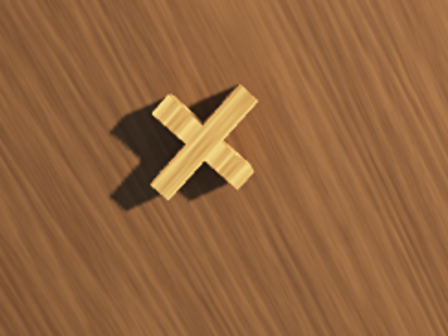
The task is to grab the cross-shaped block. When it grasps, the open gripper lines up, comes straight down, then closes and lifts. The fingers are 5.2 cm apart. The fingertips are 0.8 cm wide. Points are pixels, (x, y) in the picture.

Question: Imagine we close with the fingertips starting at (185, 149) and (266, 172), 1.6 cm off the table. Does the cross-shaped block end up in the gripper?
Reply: No.
